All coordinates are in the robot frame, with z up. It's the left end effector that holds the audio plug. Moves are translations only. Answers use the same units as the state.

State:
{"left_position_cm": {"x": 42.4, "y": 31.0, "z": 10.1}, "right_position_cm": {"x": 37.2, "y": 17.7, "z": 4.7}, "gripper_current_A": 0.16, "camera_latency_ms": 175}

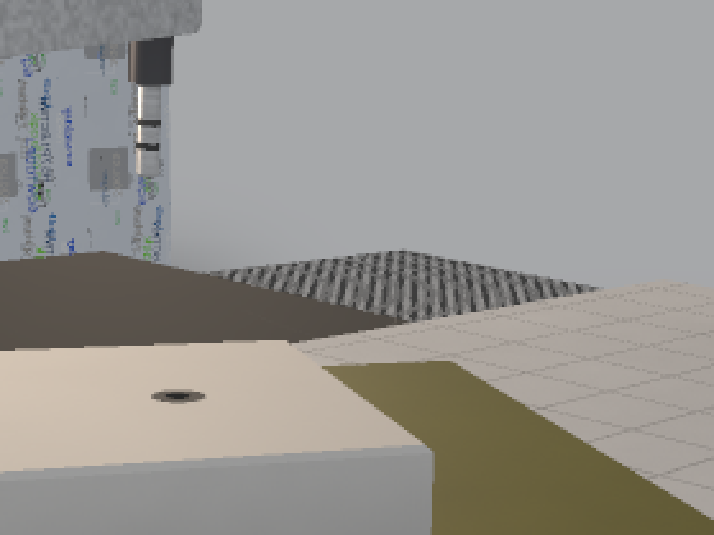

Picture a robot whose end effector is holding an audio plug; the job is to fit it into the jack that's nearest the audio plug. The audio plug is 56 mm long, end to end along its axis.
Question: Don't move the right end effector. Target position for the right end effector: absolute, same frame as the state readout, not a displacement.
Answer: {"x": 37.2, "y": 17.7, "z": 4.7}
